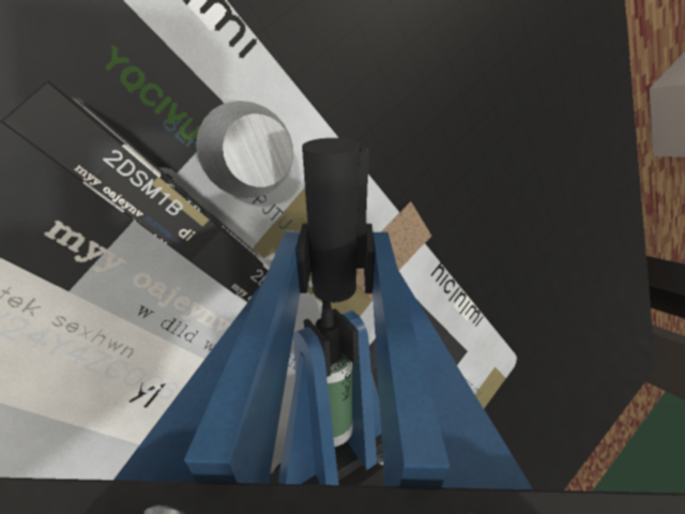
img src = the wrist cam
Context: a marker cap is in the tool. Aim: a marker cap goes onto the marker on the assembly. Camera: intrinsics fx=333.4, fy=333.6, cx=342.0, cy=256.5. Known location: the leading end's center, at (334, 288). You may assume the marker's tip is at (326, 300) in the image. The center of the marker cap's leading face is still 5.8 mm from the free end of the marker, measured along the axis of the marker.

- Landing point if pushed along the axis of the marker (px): (334, 303)
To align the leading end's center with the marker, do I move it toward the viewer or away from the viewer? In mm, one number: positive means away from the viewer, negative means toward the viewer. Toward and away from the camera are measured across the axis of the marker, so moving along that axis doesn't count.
2
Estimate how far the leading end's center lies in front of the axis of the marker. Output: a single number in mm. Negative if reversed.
2
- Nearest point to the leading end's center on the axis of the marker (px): (325, 285)
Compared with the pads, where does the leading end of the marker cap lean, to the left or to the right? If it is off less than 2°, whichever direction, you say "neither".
neither
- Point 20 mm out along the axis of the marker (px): (324, 247)
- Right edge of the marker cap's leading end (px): (356, 287)
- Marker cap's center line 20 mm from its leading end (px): (333, 236)
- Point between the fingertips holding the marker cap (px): (337, 244)
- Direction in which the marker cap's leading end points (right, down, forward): [0.00, 0.83, 0.56]
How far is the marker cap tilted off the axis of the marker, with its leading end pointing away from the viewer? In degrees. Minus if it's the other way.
9
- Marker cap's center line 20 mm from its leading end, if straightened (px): (332, 232)
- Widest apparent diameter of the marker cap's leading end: 44 px
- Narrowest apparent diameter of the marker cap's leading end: 28 px
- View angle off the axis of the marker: 57°
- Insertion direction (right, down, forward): [0.02, 0.90, 0.43]
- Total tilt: 9°
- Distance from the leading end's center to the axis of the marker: 3 mm
